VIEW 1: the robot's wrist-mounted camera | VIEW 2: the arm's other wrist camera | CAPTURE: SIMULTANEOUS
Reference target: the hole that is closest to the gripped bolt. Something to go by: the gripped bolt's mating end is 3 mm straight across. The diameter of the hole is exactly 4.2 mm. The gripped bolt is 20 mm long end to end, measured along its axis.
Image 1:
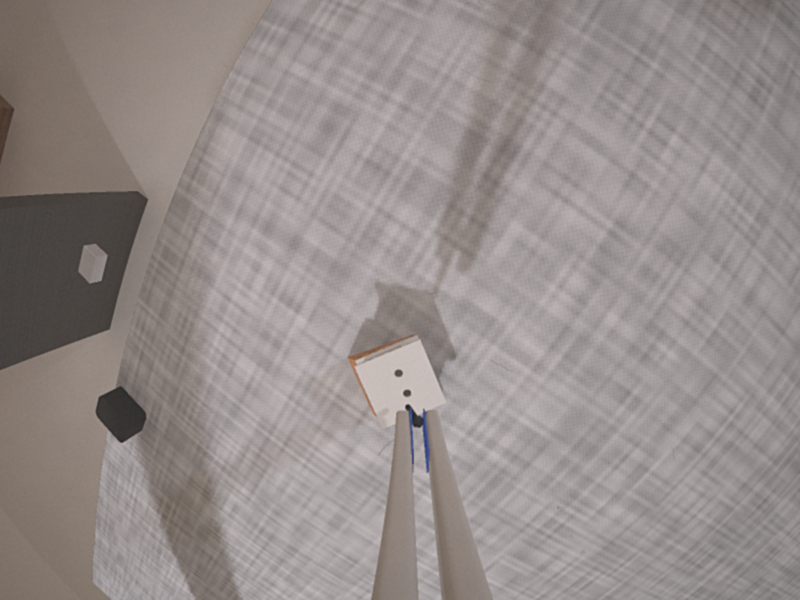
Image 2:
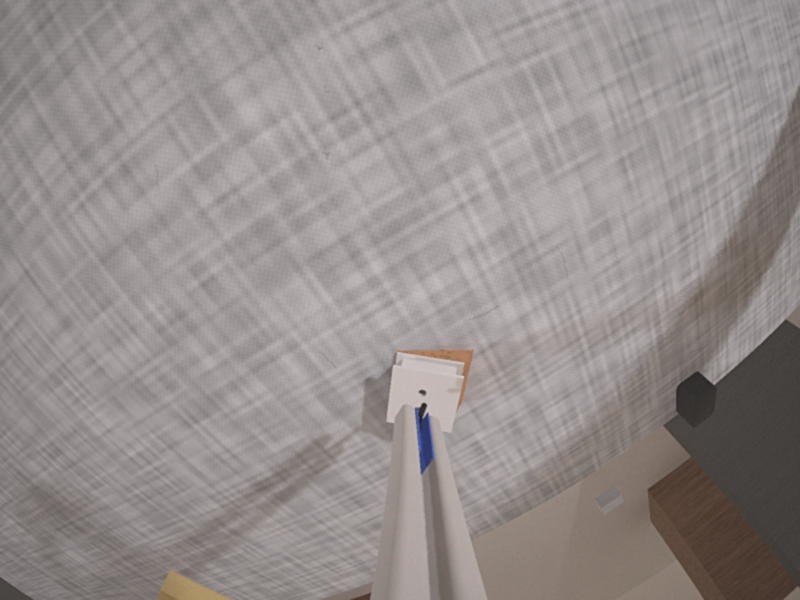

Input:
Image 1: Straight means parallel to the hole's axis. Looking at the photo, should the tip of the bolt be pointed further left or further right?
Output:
It should be pointed further right.
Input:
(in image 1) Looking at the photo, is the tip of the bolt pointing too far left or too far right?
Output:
It's pointing too far left.
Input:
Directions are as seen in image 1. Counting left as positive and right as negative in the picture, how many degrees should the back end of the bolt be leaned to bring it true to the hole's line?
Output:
7°
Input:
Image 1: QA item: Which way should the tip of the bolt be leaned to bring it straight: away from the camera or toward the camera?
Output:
The tip should be leaned 2° away from the camera.
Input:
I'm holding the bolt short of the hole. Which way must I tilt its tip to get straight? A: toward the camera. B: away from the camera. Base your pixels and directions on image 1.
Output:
B
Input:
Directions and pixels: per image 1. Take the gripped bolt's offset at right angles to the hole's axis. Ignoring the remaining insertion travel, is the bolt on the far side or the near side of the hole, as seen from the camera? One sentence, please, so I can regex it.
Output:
It is on the far side.
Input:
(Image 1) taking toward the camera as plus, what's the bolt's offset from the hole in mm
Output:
-2 mm
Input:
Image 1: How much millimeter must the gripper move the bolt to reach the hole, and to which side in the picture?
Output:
2 mm to the right
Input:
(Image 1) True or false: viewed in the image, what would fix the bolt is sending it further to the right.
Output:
True
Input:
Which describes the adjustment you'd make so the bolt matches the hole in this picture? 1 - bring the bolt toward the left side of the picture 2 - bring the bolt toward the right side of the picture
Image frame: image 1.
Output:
2
